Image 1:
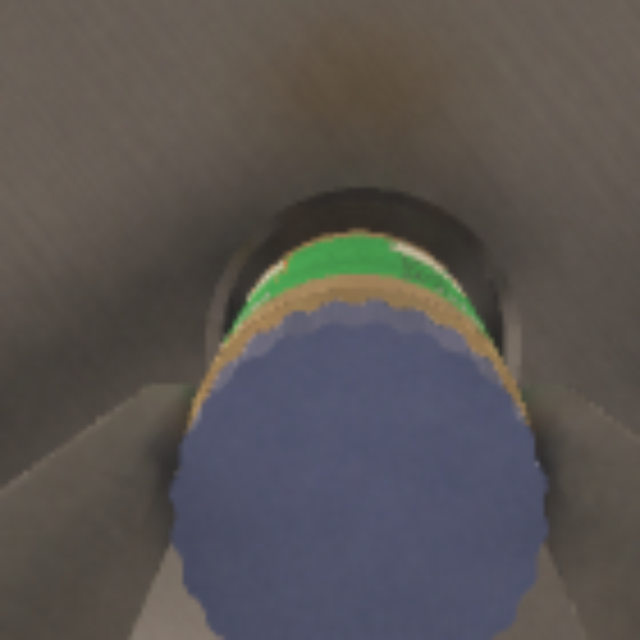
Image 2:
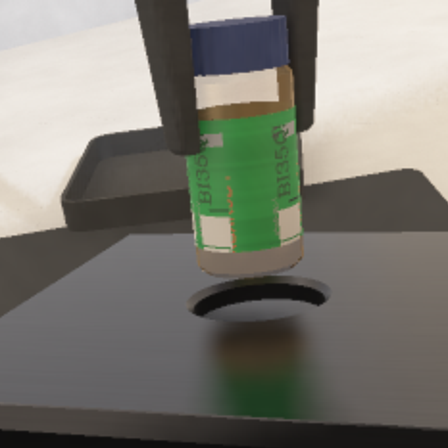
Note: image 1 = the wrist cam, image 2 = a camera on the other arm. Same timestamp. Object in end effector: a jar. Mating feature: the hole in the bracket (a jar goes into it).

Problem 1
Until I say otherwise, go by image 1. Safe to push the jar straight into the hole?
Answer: Yes. It's lined up and straight, so slide it straight in.
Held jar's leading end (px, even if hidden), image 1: [357, 350]
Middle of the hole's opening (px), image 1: [363, 345]
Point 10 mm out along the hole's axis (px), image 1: [363, 359]
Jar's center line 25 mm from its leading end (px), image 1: [358, 391]
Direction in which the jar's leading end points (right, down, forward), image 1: [0.00, 0.01, 1.00]
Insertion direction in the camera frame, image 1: [0.00, 0.01, 1.00]
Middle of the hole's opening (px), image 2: [258, 297]
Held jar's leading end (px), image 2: [251, 265]
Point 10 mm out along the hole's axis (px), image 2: [255, 265]
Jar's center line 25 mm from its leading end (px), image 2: [244, 182]
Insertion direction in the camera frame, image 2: [0.10, 0.89, 0.44]
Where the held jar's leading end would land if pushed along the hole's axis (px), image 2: [253, 297]
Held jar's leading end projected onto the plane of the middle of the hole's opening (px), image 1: [357, 336]
